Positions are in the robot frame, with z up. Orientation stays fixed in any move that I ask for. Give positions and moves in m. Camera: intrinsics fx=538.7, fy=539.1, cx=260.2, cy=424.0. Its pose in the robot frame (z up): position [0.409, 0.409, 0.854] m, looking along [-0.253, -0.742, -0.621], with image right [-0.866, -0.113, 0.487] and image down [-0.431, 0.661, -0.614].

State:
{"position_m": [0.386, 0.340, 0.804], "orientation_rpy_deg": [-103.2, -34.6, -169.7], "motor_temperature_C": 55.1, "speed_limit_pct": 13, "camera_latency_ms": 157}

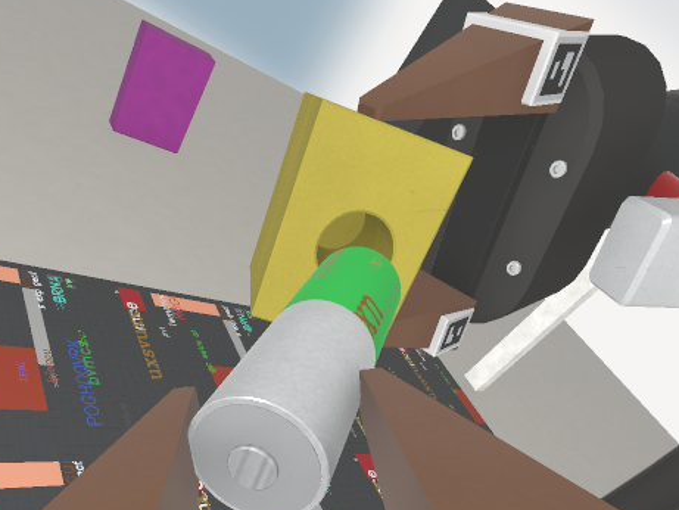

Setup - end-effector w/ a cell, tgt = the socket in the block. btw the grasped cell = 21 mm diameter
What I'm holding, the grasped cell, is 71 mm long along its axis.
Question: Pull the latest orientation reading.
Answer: [-103.2, -34.6, -169.7]
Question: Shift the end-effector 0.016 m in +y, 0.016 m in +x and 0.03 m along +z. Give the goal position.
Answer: [0.402, 0.356, 0.834]
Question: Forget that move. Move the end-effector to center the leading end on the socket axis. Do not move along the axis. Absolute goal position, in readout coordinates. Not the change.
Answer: [0.383, 0.339, 0.807]
